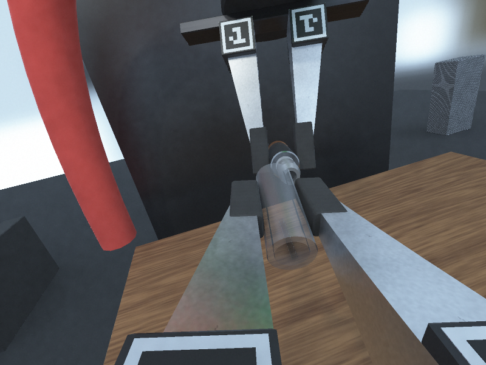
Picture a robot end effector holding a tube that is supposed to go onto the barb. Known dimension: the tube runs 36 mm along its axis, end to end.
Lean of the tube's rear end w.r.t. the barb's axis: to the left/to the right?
Right
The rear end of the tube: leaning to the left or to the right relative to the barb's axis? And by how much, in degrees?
6° right
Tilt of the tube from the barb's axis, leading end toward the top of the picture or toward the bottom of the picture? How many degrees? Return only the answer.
19° up
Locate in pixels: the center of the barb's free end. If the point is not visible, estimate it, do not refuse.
[291, 176]
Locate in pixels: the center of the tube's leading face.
[273, 177]
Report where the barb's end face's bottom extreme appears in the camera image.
[290, 184]
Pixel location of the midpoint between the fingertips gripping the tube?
[276, 188]
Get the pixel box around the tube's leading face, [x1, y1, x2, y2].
[255, 162, 290, 191]
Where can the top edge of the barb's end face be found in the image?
[291, 167]
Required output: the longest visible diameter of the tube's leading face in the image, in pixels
35
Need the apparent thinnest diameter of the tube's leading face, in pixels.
28
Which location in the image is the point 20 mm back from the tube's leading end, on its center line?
[281, 212]
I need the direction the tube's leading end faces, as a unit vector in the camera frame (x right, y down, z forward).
[-0.03, -0.56, 0.83]
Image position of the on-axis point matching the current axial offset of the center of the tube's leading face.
[291, 178]
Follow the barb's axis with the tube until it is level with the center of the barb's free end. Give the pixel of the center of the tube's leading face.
[272, 176]
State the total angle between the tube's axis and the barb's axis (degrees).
20
